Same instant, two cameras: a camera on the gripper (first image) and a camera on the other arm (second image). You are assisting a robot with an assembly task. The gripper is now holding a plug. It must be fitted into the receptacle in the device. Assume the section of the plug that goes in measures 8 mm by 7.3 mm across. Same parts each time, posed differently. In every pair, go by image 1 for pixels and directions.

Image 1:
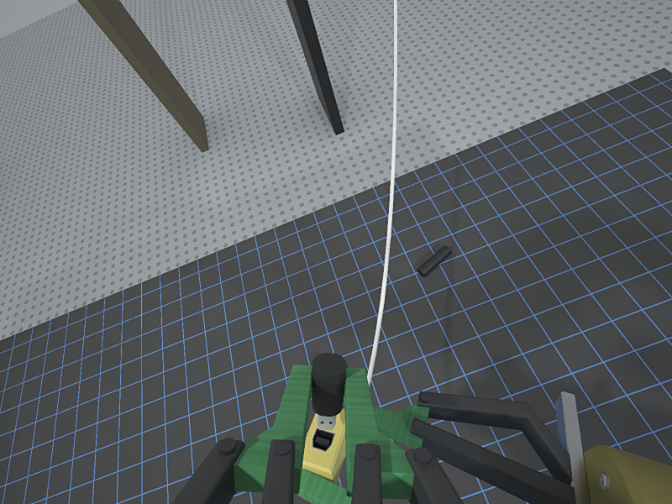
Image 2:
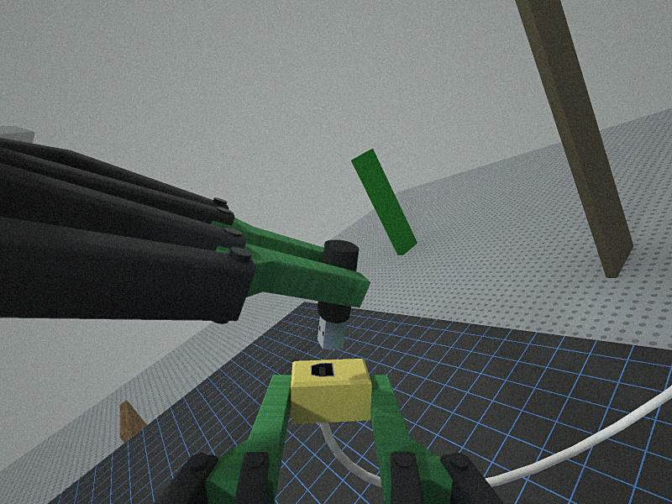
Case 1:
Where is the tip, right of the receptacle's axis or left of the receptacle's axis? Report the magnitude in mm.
right, 3.5 mm
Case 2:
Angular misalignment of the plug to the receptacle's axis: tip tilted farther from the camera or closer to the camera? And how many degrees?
closer, 1°
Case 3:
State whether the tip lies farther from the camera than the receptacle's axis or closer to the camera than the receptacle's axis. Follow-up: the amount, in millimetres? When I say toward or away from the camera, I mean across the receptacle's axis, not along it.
farther, 0.7 mm

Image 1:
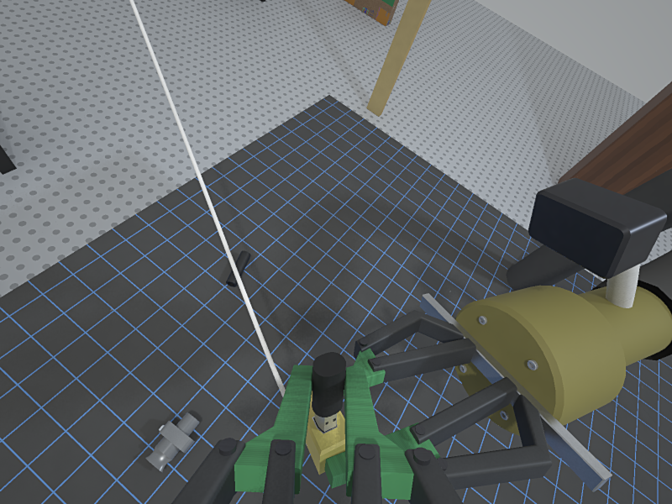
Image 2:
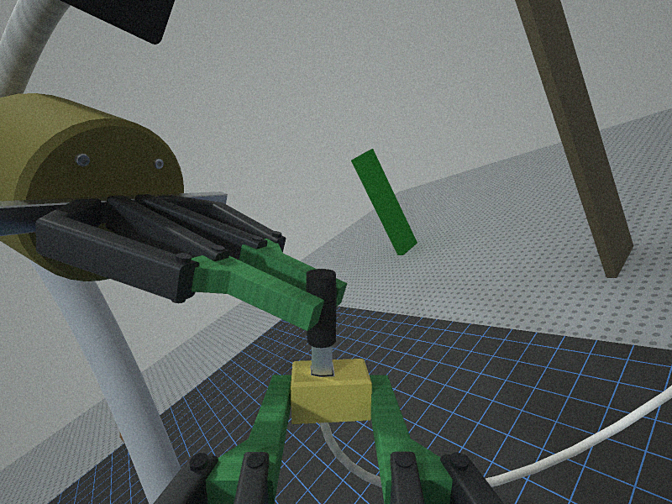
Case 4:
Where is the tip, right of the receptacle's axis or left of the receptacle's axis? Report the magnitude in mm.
right, 0.2 mm
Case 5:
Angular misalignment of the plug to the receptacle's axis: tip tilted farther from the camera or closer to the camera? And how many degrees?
0°
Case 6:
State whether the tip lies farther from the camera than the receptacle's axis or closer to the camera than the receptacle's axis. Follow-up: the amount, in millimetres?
closer, 0.2 mm

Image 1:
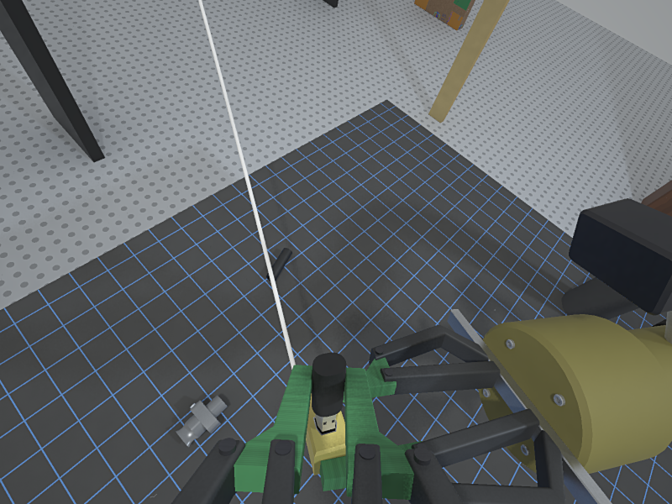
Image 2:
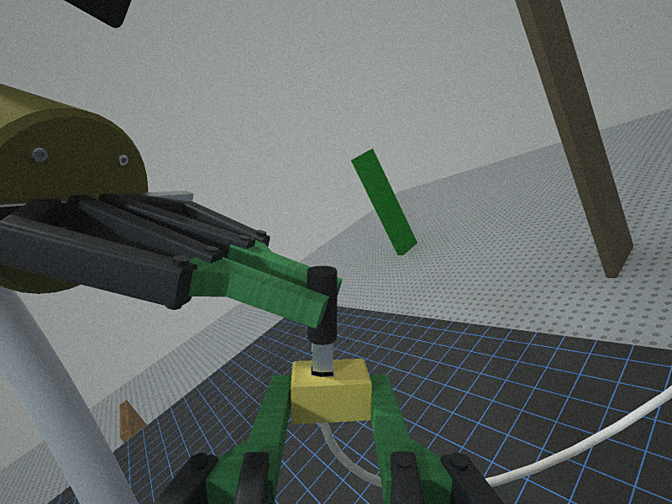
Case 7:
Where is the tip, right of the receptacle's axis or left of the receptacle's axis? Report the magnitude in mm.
0.0 mm
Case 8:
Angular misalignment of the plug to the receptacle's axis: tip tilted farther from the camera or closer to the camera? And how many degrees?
0°
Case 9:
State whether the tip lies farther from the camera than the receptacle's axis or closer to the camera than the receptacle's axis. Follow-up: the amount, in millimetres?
0.0 mm
